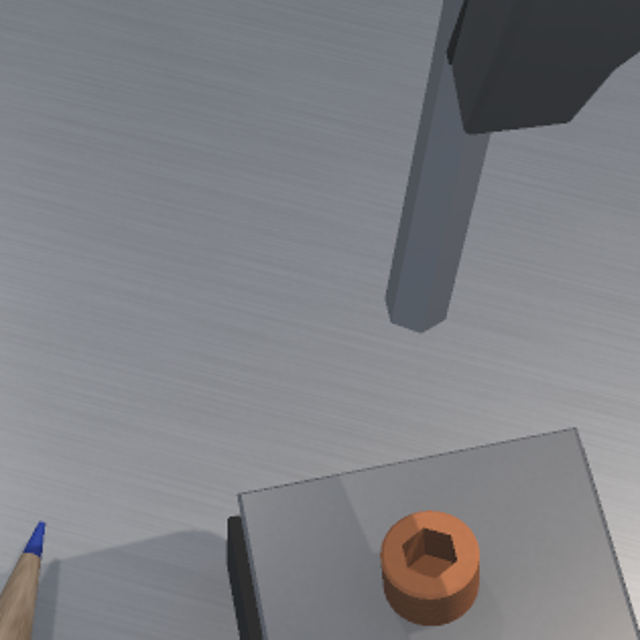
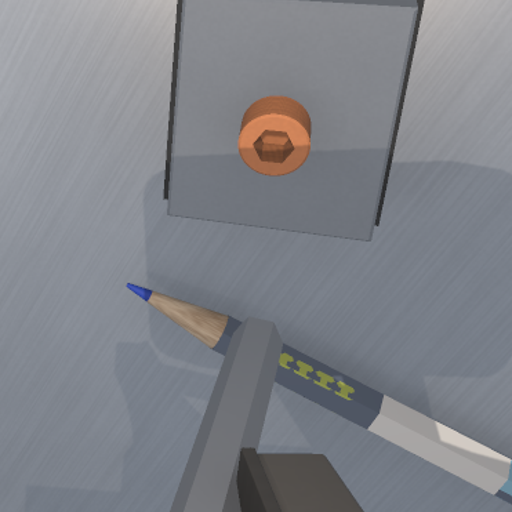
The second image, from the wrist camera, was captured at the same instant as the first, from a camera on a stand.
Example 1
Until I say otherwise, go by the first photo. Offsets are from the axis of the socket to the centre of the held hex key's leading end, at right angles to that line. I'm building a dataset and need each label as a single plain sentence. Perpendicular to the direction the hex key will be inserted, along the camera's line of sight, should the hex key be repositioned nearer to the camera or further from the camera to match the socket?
It should be repositioned further from the camera.
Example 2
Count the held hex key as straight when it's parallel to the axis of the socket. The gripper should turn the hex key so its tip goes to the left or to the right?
So the tip goes to the right.
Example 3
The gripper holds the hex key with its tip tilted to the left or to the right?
The tip is tilted to the left.
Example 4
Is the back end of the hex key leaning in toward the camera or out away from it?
away
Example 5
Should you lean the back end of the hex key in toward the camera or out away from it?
toward
